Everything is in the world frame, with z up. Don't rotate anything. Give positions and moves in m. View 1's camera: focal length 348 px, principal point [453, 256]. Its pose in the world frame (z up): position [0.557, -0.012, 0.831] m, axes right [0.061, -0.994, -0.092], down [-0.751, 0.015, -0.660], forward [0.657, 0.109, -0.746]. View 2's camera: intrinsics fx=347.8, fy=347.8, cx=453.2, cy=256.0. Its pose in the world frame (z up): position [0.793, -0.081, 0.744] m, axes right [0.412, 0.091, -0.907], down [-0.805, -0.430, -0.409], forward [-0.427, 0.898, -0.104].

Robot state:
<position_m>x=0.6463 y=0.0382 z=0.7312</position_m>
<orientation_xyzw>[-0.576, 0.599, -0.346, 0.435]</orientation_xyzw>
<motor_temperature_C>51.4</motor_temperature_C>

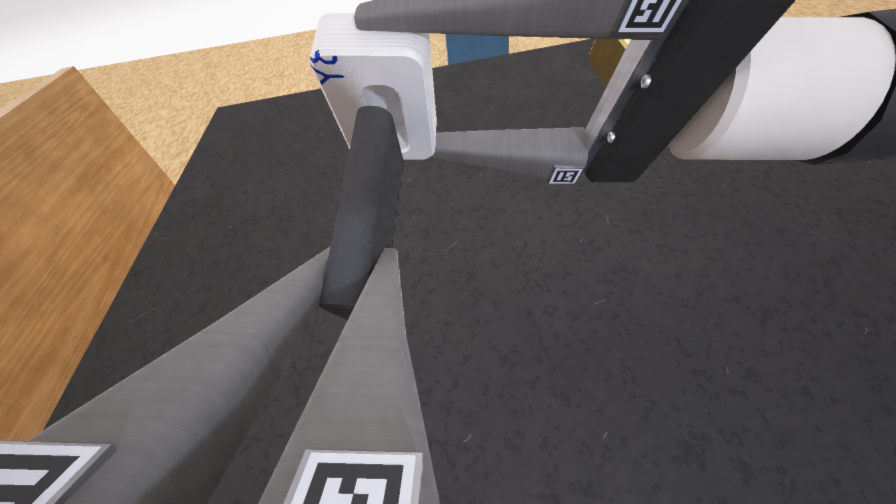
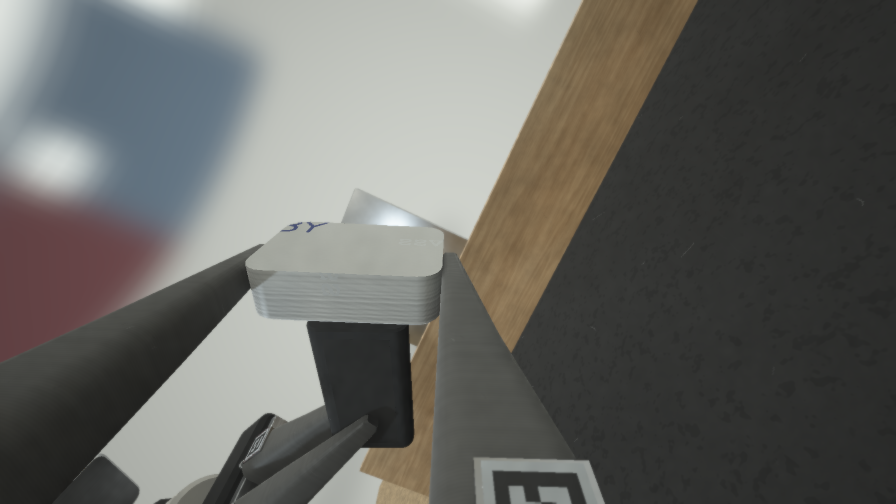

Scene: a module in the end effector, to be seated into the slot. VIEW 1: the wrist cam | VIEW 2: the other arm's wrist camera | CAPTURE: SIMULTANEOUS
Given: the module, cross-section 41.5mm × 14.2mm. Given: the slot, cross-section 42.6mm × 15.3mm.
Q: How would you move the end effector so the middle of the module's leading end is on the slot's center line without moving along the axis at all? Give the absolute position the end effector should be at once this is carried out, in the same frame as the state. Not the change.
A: x=0.6481 y=0.0385 z=0.7266
